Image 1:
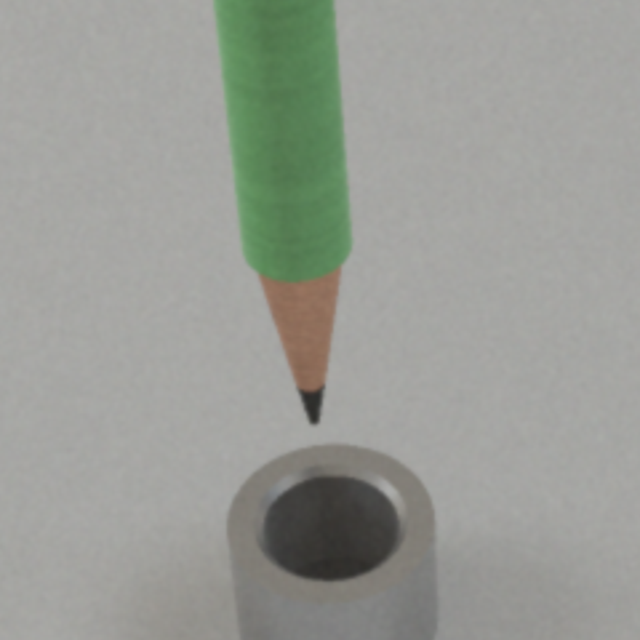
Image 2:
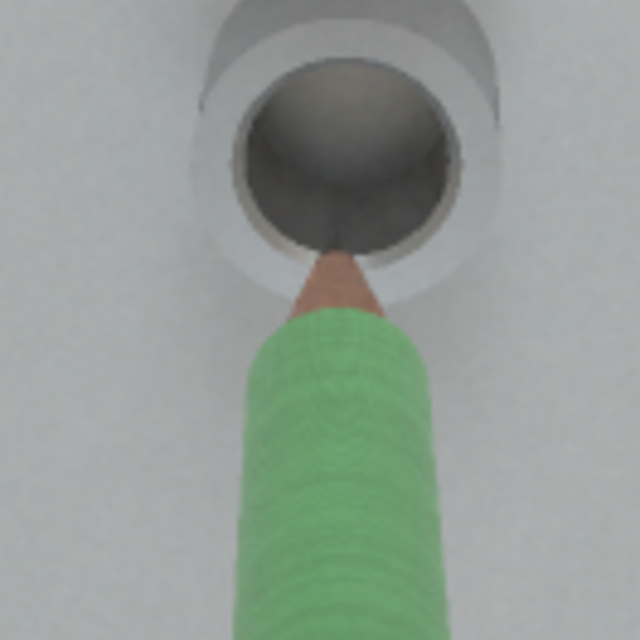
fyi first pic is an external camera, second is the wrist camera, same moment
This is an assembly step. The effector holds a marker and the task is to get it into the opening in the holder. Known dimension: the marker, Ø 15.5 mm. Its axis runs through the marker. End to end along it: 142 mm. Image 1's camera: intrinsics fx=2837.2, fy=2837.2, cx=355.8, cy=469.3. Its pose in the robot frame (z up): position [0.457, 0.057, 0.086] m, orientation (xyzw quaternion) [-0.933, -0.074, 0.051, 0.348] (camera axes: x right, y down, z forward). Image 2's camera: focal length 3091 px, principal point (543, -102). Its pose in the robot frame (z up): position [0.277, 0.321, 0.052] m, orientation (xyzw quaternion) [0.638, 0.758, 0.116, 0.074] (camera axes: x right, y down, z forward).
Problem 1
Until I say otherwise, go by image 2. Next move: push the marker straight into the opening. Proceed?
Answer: Yes. It's lined up and straight, so slide it straight in.
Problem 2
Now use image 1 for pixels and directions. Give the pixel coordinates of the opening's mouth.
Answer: (330, 522)
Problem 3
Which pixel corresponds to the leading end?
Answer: (314, 421)
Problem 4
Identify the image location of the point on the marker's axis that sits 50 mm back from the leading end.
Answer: (289, 163)
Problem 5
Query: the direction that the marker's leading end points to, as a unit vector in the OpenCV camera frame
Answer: [0.06, 0.68, 0.73]
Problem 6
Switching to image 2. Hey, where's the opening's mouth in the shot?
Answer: (346, 165)
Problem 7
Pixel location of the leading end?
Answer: (335, 240)
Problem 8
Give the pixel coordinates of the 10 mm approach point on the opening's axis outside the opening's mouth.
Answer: (344, 201)
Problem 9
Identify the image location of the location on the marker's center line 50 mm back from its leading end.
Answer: (338, 467)
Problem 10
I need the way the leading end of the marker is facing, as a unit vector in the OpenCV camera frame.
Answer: [-0.07, -0.26, 0.96]
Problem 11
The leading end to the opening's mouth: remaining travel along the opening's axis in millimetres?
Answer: 23.5 mm
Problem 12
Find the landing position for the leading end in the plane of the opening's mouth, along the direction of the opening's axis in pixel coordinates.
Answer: (342, 154)
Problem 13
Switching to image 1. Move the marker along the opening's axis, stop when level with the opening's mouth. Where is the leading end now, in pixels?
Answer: (322, 524)
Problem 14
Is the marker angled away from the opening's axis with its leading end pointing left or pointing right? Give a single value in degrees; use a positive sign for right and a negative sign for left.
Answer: +1
